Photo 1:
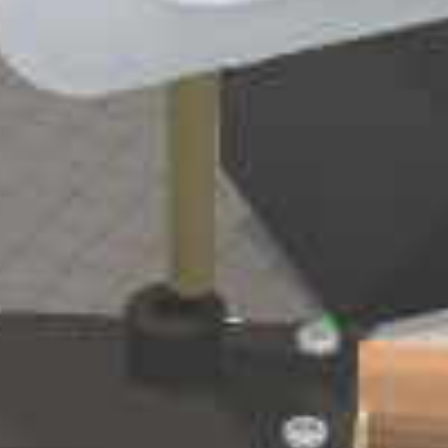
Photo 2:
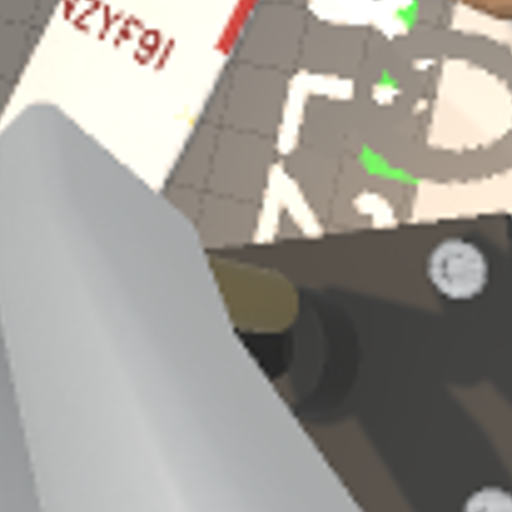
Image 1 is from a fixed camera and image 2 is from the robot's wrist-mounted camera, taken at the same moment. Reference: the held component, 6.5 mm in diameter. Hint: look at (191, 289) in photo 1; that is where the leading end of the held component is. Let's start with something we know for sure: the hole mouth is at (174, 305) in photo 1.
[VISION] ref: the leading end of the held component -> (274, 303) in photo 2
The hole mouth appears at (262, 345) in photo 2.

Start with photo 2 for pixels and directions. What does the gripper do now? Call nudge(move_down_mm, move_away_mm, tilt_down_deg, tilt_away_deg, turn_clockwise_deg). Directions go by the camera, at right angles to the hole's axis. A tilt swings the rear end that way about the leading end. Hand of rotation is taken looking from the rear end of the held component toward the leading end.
nudge(4.6, 0.9, 0, 0, 0)
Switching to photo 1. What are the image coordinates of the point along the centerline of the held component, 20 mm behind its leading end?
(191, 161)
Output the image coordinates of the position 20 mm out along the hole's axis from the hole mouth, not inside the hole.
(173, 176)
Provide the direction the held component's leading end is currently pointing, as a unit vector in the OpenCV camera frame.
[0.04, 0.81, 0.58]
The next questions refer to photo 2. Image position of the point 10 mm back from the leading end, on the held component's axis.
(230, 294)
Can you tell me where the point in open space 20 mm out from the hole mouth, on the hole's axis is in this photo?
(168, 332)
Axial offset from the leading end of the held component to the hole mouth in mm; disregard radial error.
0.2 mm
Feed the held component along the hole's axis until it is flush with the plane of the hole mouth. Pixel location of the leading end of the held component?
(274, 303)
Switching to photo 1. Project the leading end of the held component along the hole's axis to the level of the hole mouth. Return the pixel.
(191, 290)
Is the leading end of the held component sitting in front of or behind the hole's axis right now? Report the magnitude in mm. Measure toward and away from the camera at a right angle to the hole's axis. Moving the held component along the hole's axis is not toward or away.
4.0 mm behind
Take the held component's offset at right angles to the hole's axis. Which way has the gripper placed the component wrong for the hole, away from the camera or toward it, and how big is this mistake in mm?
Away from the camera, 4.0 mm.
